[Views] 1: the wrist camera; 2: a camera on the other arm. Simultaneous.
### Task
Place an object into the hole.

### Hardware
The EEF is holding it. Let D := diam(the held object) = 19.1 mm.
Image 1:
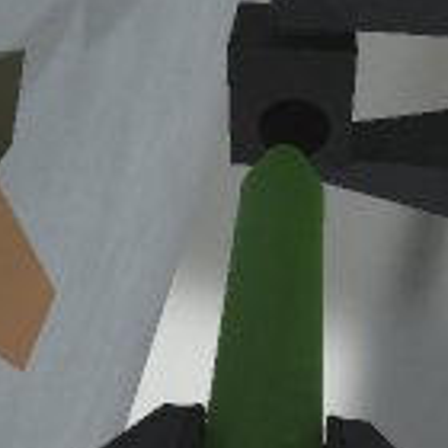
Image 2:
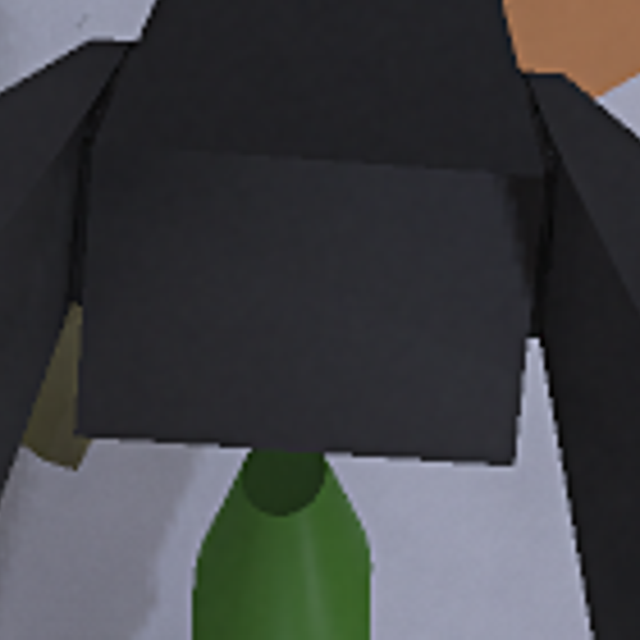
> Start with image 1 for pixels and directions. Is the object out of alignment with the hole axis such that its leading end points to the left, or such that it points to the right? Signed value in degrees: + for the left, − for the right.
1
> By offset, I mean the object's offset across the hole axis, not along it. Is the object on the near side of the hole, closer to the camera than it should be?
Yes
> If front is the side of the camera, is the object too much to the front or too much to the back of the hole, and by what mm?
Too much to the front, 6.3 mm.
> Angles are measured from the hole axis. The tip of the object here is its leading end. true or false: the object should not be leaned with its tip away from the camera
false
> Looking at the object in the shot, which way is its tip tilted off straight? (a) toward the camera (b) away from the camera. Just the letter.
a
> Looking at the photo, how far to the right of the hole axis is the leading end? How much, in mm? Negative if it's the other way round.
-1.7
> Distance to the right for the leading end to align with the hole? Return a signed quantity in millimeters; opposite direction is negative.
1.7
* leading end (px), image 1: (284, 158)
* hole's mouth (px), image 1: (293, 129)
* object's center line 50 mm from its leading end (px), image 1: (270, 346)
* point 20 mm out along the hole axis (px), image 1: (290, 176)
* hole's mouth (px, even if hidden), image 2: (359, 306)
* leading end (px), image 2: (284, 470)
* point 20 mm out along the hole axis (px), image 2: (343, 482)
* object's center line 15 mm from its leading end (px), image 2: (282, 598)
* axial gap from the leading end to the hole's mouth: 20.7 mm
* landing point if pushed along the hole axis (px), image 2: (299, 291)
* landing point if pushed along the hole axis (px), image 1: (289, 109)
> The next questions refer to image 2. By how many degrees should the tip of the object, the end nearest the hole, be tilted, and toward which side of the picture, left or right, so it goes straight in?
4° to the right
